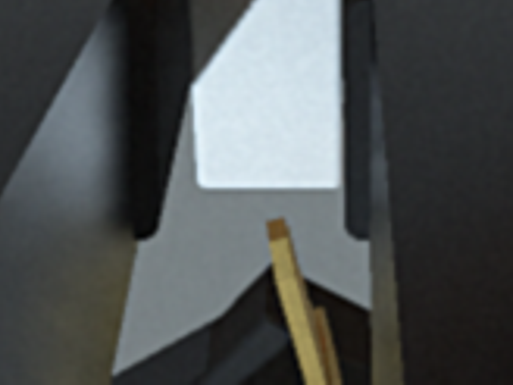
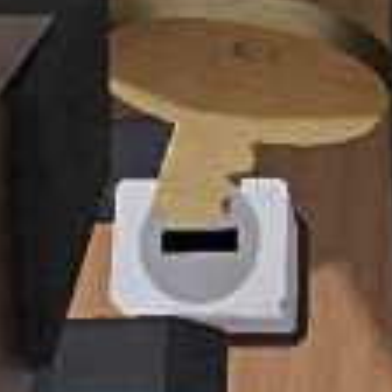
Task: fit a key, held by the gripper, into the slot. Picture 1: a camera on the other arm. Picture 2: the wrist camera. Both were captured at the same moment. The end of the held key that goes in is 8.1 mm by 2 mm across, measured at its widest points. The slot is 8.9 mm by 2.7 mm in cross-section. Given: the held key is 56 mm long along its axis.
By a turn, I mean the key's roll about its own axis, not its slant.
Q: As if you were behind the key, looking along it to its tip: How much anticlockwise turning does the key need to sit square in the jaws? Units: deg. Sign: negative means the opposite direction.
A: +9
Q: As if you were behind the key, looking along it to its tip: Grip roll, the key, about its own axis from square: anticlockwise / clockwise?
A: clockwise
